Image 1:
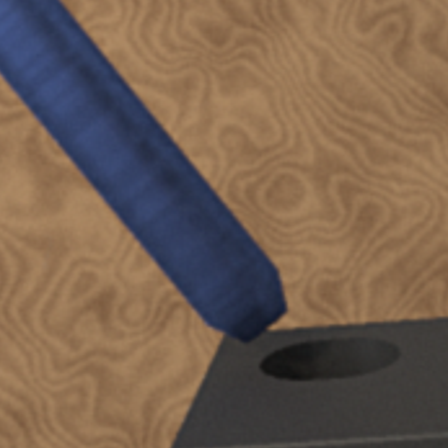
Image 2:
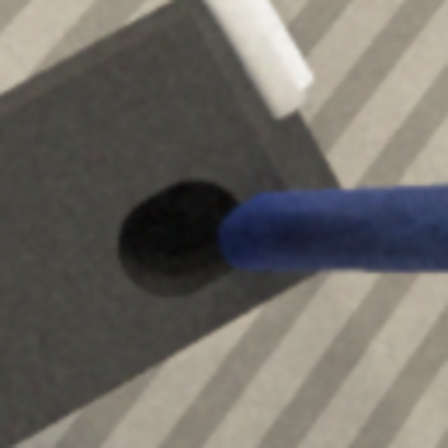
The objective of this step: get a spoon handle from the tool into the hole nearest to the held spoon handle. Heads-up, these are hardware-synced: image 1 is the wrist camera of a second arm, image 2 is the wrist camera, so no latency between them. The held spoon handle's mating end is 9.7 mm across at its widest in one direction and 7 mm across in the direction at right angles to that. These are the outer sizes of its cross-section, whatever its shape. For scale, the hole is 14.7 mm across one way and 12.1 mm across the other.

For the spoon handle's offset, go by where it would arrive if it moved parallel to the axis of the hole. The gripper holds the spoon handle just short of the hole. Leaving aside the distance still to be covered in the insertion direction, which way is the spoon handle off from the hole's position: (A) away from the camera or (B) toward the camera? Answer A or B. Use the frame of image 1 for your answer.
A
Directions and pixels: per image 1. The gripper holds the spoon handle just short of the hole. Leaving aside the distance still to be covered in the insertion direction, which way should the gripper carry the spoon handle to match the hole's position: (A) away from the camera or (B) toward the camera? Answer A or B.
B
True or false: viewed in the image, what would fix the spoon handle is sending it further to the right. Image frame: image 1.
True
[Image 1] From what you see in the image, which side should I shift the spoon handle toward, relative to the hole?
The right
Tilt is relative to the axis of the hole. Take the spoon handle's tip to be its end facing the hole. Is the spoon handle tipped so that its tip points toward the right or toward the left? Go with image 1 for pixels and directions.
Its tip points toward the right.
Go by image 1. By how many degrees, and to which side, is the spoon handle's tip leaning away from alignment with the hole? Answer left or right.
32 degrees, right
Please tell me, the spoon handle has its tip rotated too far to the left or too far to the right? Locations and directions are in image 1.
Too far to the right.
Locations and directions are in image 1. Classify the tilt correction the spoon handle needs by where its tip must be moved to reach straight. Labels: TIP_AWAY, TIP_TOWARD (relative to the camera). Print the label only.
TIP_AWAY
